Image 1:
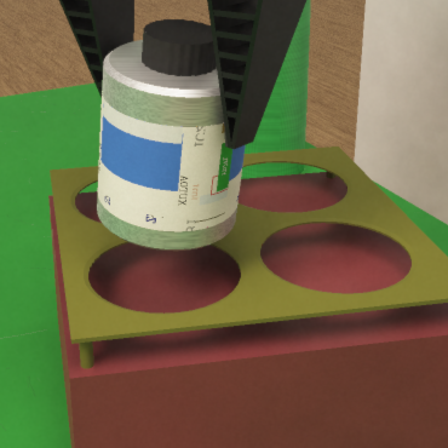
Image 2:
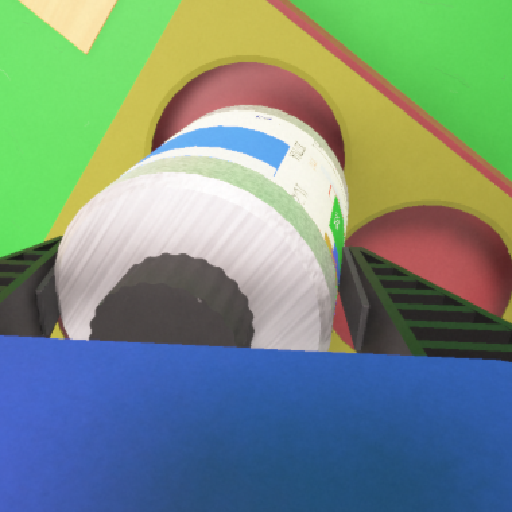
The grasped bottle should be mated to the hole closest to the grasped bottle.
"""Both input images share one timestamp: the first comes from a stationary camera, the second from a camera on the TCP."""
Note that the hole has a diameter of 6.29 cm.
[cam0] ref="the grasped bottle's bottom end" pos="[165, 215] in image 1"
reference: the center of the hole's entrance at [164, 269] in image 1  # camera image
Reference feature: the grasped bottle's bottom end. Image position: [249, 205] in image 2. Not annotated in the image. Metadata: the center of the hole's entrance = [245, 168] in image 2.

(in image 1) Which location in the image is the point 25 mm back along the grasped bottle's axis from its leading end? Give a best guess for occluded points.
[170, 161]

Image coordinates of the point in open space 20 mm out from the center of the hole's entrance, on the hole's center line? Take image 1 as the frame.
[163, 226]

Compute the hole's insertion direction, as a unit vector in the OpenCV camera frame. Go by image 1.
[0.02, 0.92, 0.38]

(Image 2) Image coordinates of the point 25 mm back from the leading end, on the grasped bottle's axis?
[230, 237]

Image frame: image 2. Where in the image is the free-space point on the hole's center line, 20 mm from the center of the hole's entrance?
[239, 187]

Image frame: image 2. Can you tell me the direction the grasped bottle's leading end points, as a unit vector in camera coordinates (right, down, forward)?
[0.26, -0.49, 0.83]

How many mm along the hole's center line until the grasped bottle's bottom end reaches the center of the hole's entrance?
22.3 mm

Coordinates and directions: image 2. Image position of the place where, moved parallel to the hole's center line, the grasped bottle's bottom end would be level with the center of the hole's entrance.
[254, 182]

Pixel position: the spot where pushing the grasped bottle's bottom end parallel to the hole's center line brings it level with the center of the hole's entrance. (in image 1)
[166, 263]

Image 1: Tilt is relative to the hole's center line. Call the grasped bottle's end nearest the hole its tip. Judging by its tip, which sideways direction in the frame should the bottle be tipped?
Right

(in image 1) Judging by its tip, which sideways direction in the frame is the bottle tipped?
Left

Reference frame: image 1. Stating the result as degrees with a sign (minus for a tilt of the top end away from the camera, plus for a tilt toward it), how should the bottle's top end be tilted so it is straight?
-5°

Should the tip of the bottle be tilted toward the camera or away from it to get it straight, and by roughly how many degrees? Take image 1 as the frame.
Toward the camera, 5°

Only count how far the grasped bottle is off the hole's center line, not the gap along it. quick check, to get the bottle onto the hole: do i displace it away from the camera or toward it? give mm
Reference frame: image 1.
toward the camera, 5.4 mm

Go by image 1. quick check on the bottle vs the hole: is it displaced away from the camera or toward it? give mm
away from the camera, 5.4 mm

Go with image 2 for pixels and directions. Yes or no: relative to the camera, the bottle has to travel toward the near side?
Yes

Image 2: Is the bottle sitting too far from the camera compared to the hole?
Yes

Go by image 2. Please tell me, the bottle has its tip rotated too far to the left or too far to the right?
Too far to the right.

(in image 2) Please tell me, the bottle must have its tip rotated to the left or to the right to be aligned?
To the left.
